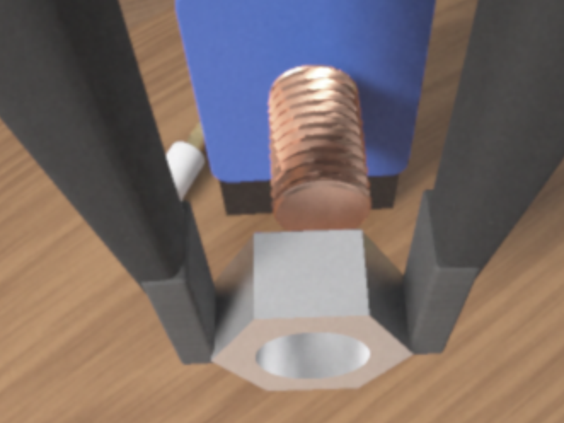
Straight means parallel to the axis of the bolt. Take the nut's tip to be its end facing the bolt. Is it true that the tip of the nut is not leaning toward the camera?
Yes
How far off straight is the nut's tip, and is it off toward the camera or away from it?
2°, away from the camera
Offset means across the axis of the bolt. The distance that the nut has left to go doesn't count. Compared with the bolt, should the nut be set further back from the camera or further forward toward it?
Further forward
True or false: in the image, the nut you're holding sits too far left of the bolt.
True
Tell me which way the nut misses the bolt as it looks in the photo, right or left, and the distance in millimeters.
Left, 3.3 millimeters
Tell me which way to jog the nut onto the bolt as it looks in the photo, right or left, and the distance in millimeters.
Right, 3.3 millimeters
